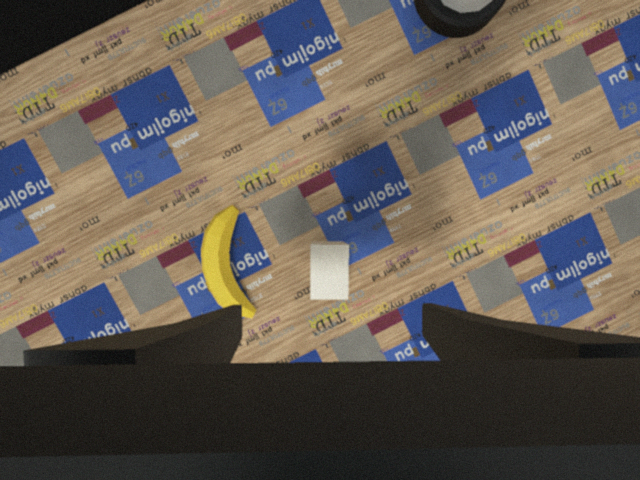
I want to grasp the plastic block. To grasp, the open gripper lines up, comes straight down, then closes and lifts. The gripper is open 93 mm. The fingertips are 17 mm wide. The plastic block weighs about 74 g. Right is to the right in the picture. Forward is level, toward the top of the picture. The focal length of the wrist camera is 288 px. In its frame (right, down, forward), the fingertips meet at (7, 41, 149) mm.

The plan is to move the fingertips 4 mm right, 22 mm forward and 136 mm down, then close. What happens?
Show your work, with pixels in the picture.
Open fingertips: (280, 252) and (374, 251)
Their height above the table: 21 mm
Way in: clear.
The fingers overlap it by 28 mm from their tips.
Width at the pads: 33 mm
Once gripped, the pads press on it head-on.
Weight: about 74 g
Center of mass: (328, 267), 15 mm horizontally from the middle of where it's gripped
The pads can hold that.
Answer: It's held firmly, and lifts cleanly.
